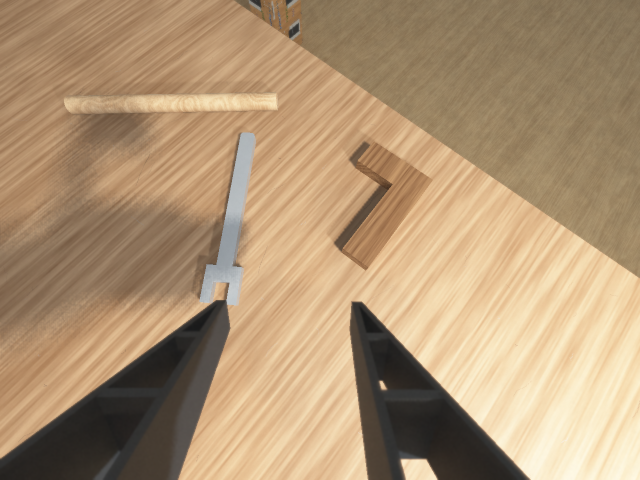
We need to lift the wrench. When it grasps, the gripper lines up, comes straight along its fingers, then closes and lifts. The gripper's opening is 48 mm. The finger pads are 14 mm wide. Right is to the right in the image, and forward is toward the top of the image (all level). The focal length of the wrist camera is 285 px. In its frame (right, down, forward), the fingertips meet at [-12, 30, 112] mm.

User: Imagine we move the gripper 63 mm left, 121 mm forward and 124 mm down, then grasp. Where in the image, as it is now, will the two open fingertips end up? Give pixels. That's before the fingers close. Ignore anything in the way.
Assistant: [210, 183] and [262, 183]

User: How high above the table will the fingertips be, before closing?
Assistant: 12 mm

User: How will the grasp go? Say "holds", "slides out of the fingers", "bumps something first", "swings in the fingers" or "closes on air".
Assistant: slides out of the fingers

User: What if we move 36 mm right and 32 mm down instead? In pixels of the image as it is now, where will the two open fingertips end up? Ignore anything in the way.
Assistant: [318, 316] and [412, 317]

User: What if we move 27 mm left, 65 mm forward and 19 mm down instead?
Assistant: [198, 187] and [290, 188]

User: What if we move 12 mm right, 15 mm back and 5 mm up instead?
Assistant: [253, 357] and [386, 358]

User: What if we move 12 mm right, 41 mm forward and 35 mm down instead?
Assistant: [274, 240] and [361, 241]

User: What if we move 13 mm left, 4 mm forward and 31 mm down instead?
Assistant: [220, 308] and [317, 309]

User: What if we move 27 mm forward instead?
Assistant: [234, 247] and [348, 248]

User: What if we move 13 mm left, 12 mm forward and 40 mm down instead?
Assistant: [228, 294] and [317, 295]

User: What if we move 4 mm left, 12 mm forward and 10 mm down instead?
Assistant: [229, 286] and [338, 287]
